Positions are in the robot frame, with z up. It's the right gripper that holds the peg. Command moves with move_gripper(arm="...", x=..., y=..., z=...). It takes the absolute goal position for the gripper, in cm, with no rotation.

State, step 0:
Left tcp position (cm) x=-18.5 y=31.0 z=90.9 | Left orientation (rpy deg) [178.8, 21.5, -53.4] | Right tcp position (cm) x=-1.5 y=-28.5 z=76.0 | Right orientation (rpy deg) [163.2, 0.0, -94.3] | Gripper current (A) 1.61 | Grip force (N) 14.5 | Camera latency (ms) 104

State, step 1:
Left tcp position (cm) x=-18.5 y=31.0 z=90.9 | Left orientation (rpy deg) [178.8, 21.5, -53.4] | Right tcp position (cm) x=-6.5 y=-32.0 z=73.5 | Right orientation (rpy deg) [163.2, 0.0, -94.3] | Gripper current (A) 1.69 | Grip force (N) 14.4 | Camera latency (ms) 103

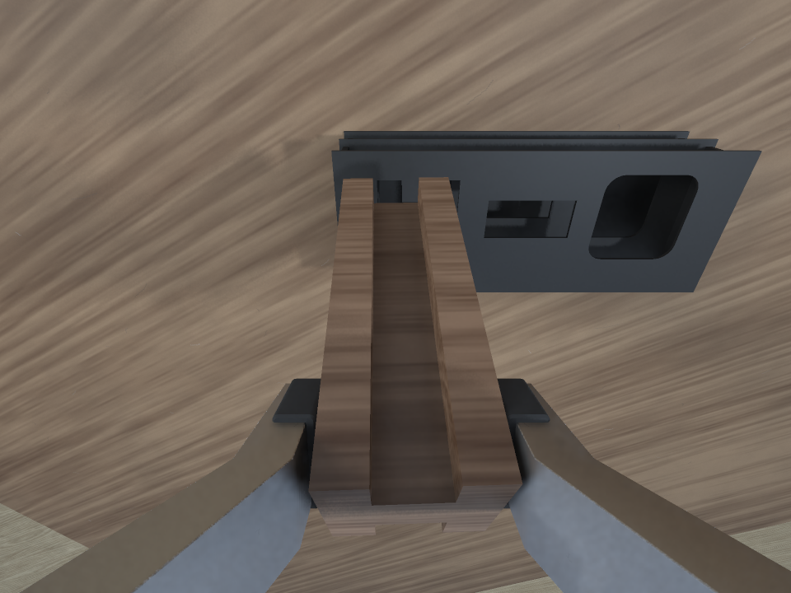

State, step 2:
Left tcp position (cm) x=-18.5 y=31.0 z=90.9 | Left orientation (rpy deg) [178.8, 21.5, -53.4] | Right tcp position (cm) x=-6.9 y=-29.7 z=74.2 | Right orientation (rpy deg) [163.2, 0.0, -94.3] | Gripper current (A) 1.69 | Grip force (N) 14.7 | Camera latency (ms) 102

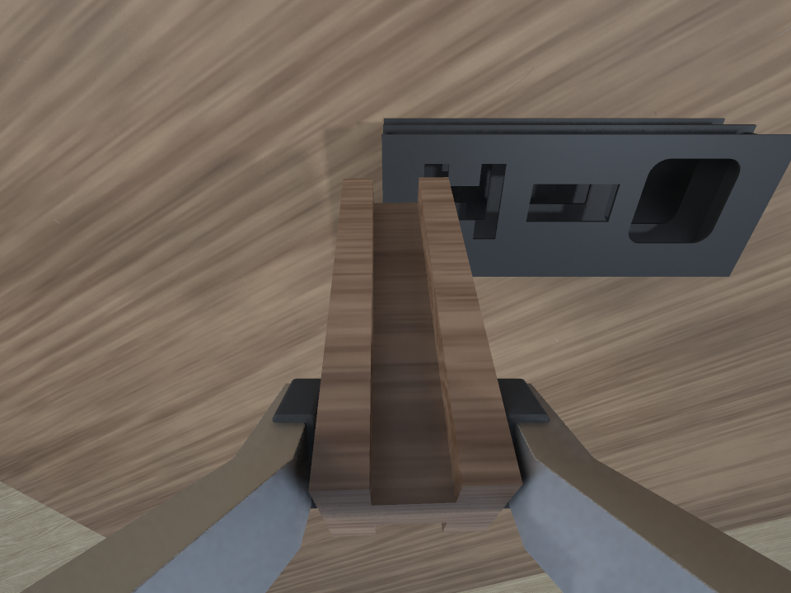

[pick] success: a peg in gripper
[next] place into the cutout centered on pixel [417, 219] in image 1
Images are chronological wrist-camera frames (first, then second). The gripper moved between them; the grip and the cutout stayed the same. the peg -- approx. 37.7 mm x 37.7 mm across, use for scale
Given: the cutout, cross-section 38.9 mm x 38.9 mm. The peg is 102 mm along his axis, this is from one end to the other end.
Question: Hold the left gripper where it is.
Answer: move_gripper(arm="left", x=-18.5, y=31.0, z=90.9)
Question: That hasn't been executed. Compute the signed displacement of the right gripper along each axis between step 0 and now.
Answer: x=-5.4 y=-1.2 z=-1.8
